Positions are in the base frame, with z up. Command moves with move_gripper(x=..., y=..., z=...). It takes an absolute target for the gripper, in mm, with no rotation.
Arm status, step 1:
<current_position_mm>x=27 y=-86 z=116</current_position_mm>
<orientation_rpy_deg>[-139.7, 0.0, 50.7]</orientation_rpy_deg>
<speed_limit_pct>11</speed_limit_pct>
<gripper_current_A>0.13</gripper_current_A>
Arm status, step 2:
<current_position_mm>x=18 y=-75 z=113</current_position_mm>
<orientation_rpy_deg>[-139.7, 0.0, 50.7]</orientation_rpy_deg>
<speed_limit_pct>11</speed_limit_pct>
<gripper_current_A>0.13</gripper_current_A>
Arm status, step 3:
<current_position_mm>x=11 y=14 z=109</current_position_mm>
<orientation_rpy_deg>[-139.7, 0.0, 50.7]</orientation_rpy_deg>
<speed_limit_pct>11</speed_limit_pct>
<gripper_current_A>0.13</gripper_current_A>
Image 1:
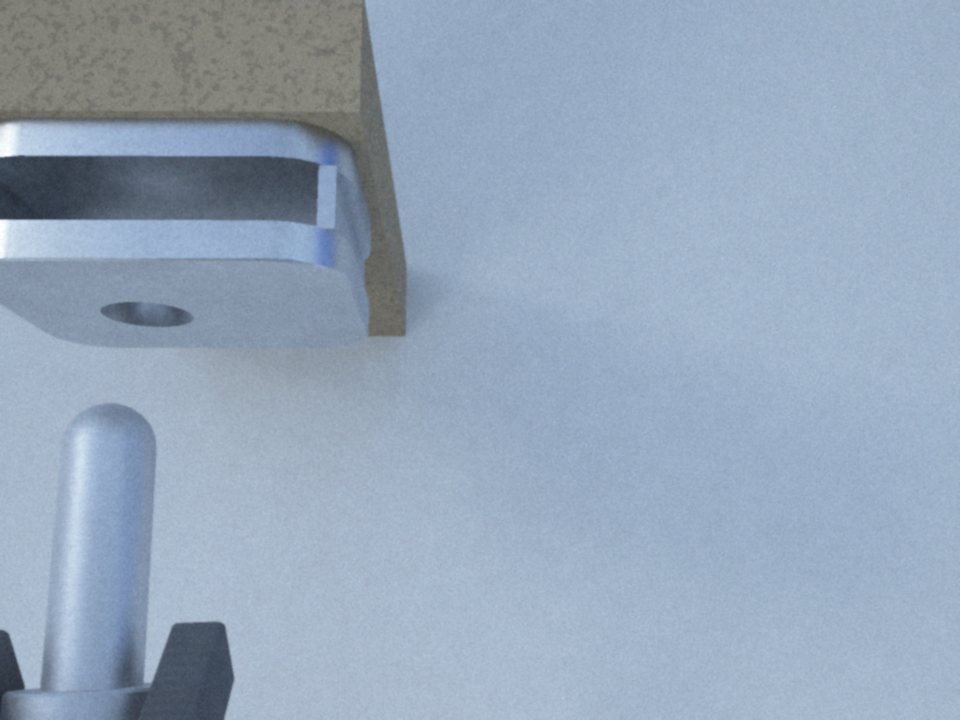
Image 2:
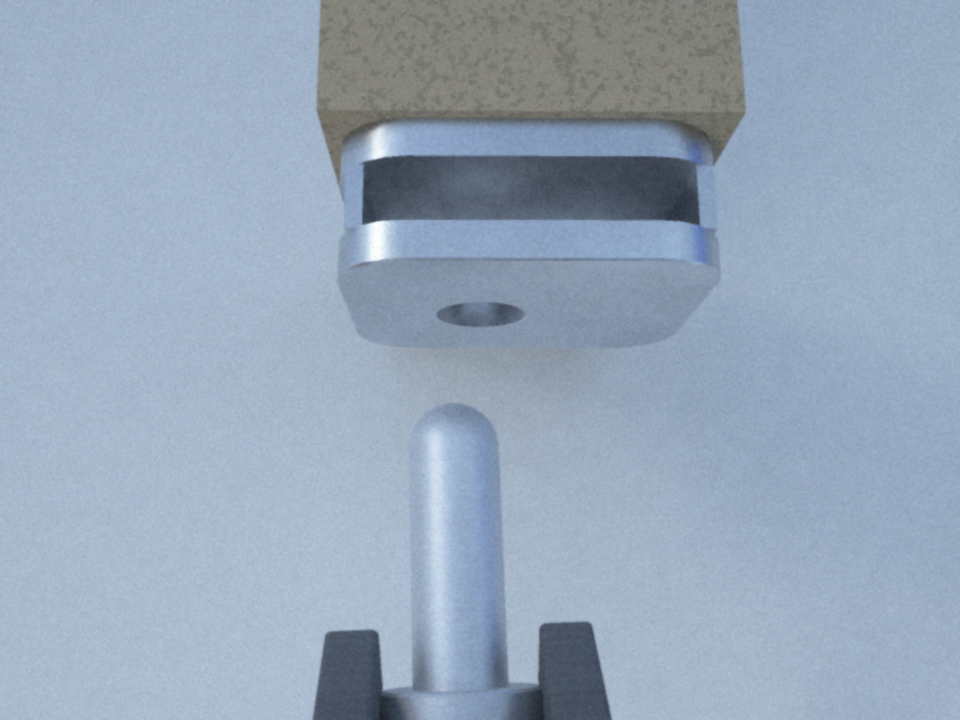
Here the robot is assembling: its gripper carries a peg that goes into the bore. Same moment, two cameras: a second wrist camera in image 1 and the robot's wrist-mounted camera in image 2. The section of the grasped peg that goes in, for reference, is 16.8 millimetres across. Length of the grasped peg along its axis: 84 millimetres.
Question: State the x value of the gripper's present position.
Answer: 11

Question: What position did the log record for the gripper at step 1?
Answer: x=27 y=-86 z=116

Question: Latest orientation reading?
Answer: [-139.7, 0.0, 50.7]
